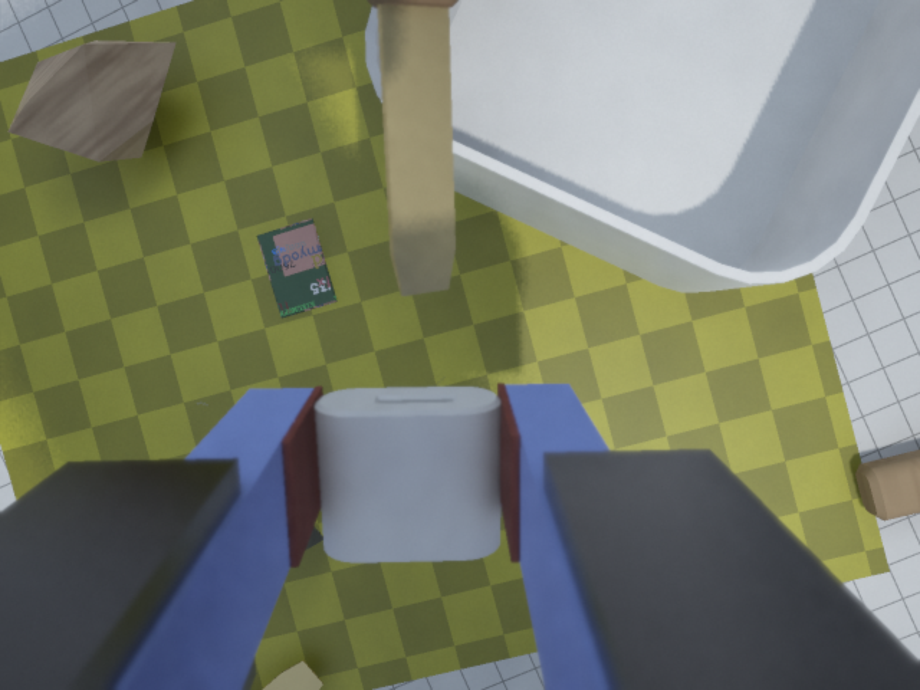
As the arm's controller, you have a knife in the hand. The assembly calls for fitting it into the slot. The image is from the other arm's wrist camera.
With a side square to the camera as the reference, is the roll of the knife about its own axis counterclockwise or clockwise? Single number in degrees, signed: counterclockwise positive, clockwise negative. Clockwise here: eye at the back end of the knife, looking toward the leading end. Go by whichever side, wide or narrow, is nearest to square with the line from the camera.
28

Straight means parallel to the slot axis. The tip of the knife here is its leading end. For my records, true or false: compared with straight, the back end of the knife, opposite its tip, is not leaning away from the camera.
True

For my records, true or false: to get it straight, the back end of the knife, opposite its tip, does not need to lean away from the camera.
False

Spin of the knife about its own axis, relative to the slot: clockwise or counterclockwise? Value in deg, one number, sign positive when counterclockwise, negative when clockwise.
30

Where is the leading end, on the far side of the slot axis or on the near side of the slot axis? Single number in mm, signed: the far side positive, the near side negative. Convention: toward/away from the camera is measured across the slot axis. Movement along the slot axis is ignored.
-3

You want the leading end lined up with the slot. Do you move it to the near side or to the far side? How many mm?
3 mm to the far side

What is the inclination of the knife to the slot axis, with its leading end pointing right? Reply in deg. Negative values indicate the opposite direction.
1
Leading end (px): (425, 292)
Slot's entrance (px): (416, 398)
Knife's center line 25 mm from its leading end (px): (419, 159)
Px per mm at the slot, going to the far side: 1.6
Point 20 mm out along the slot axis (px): (413, 302)
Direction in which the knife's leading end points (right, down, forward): [0.02, 0.96, 0.29]
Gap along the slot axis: 23 mm
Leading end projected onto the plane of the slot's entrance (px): (427, 403)
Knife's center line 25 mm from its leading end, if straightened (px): (422, 158)
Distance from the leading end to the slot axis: 4 mm
